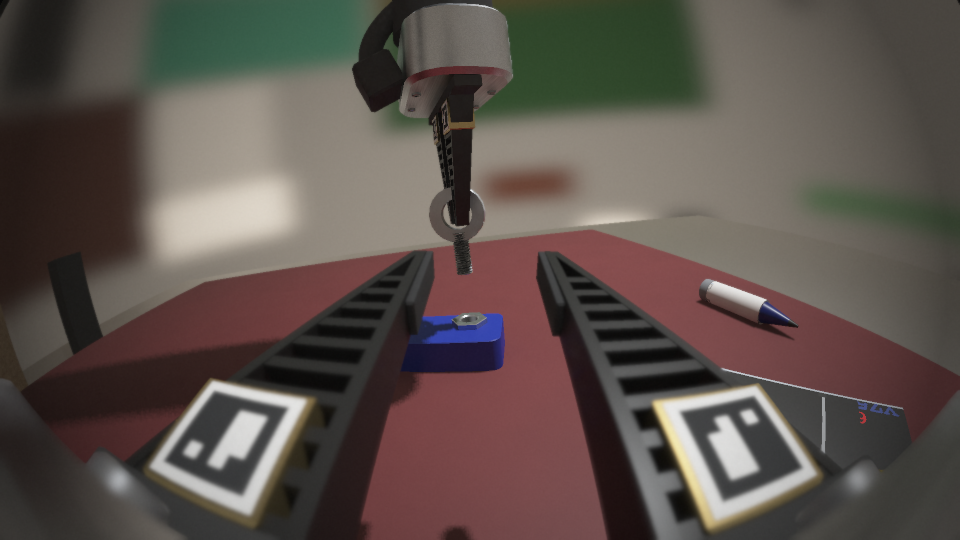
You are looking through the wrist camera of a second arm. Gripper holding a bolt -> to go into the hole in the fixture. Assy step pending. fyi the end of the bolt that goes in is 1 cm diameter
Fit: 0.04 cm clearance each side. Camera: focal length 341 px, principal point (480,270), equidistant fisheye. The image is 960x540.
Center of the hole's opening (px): (469,318)
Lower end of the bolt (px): (464,273)
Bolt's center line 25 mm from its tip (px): (459,232)
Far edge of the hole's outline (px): (468,315)
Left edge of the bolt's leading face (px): (457,274)
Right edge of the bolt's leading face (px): (472,272)
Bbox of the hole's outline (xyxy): [460, 315, 477, 321]
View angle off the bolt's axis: 75 degrees
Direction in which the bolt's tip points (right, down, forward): [0.12, 0.96, 0.25]
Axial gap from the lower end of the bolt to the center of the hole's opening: 29.9 mm
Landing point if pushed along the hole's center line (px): (470,318)
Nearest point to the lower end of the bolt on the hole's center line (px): (463,272)
